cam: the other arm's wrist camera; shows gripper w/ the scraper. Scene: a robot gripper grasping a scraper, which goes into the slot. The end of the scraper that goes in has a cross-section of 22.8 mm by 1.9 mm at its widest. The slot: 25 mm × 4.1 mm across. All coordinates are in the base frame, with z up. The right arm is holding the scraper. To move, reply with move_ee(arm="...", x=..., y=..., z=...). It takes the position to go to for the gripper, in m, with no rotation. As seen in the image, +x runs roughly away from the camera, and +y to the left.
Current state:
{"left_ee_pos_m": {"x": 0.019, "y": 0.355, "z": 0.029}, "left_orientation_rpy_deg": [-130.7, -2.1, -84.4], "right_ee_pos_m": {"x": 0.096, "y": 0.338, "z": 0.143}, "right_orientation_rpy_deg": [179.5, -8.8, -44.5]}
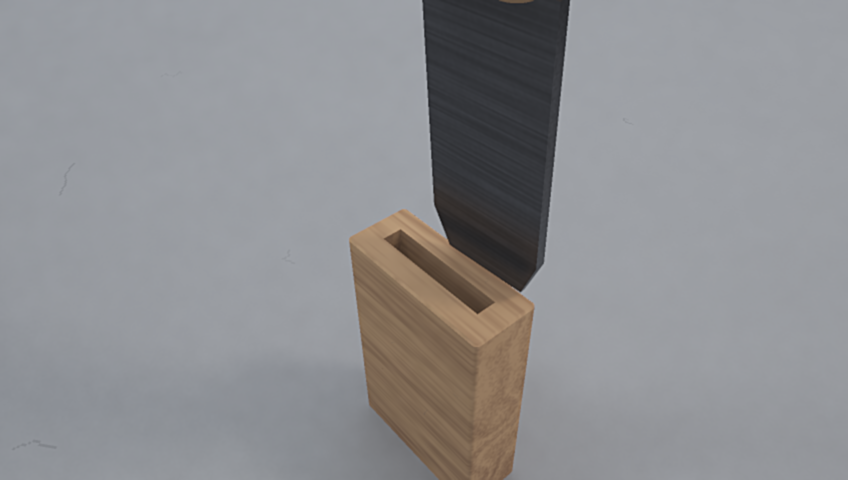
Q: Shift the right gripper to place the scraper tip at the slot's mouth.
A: move_ee(arm="right", x=0.096, y=0.347, z=0.142)

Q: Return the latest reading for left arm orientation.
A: [-130.7, -2.1, -84.4]
